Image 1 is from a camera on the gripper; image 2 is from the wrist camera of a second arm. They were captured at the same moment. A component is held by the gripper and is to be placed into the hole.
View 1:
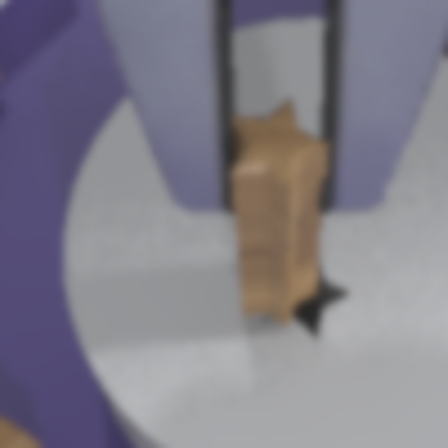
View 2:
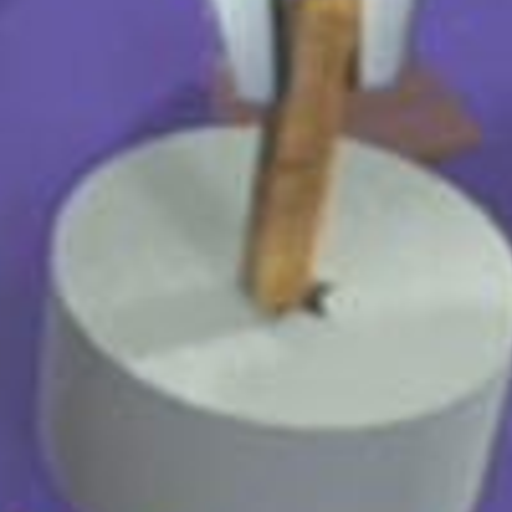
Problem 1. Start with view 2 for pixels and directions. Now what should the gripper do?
Move the component 3.1 mm to the right and 1.8 mm away from the viewer. Then push it straight in.
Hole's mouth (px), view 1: (301, 293)
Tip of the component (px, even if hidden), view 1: (275, 293)
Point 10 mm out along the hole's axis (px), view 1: (303, 269)
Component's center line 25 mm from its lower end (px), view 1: (275, 229)
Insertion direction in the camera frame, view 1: [0.00, 0.15, 0.99]
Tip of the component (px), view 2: (273, 295)
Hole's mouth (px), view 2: (295, 292)
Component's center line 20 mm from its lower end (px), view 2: (292, 183)
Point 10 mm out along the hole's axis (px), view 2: (305, 237)
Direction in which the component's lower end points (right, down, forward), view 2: [-0.10, 0.78, 0.62]
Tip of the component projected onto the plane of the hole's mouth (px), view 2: (273, 296)
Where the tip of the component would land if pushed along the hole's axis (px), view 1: (275, 294)
